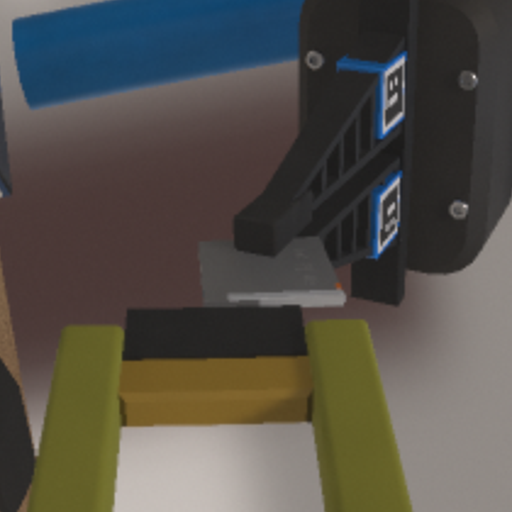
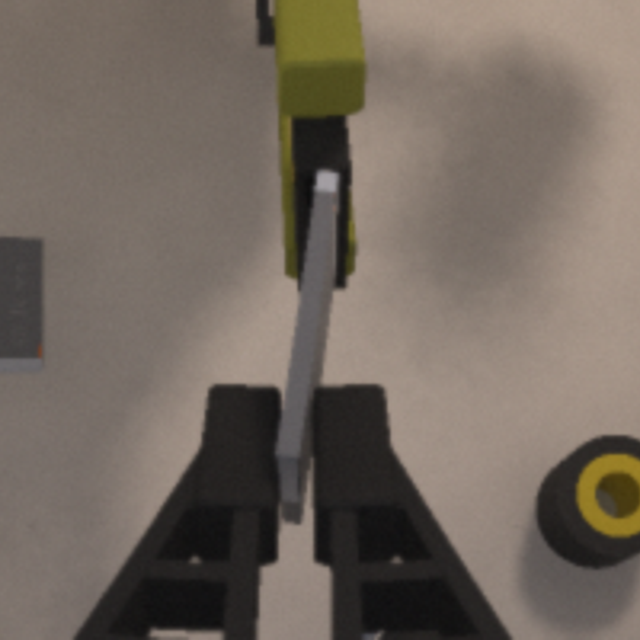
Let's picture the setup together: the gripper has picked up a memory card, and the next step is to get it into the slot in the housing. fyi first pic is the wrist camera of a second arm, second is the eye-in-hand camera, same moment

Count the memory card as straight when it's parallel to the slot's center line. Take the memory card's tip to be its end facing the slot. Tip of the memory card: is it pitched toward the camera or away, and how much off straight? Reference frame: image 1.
Toward, 10°
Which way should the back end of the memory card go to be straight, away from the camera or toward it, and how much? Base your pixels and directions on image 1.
Toward the camera, 10 degrees.
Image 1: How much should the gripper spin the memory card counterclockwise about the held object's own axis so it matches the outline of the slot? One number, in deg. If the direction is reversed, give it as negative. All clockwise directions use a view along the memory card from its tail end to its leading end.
0
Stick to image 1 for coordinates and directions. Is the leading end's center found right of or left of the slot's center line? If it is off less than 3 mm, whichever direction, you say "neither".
Right
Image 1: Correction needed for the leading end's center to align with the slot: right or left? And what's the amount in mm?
Left, 10.3 mm
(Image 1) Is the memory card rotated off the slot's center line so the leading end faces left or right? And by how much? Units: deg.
Right, 3°
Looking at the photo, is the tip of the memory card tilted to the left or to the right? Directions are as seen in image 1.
To the right.
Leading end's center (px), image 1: (274, 303)
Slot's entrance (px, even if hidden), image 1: (214, 323)
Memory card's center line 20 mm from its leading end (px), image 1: (264, 264)
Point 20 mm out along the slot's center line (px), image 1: (212, 263)
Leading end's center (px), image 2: (327, 228)
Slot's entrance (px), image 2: (322, 235)
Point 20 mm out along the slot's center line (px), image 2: (333, 378)
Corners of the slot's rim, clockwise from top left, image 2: (306, 176), (340, 175), (336, 285), (307, 287)
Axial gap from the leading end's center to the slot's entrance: 5.7 mm
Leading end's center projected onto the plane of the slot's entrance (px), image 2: (324, 188)
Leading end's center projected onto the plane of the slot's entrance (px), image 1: (276, 321)
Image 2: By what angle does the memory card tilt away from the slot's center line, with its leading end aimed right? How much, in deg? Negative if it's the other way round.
10
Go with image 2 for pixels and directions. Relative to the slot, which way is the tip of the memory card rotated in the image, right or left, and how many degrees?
Right, 10 degrees
